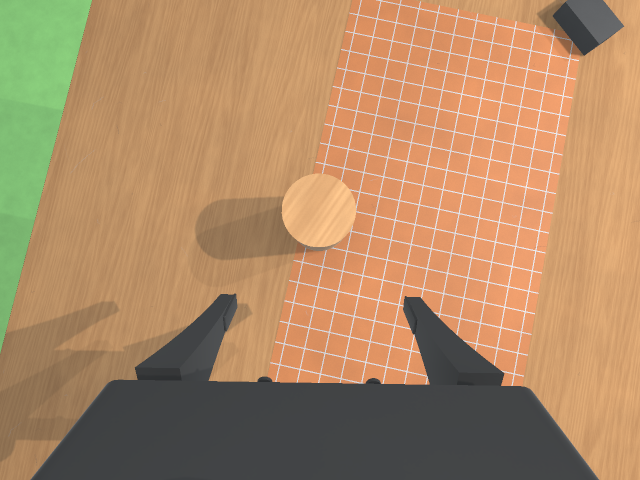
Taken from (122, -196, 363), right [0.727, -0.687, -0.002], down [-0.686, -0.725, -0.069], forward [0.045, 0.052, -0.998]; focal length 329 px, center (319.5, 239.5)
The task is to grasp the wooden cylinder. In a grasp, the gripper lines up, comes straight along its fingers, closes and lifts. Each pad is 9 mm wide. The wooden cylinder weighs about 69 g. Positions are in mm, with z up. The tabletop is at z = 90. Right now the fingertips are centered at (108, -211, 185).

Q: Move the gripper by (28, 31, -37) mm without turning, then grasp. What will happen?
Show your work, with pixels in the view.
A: Open fingertips: (251, 228) and (387, 230)
Their height above the table: 58 mm
Way in: clear.
The fingers overlap it by 11 mm from their tips.
Width at the pads: 43 mm
Once gripped, the pads press on it about 20° from head-on.
Weight: about 69 g
Center of mass: (319, 217)
The pads can hold that.
Answer: It's held firmly, and lifts cleanly.
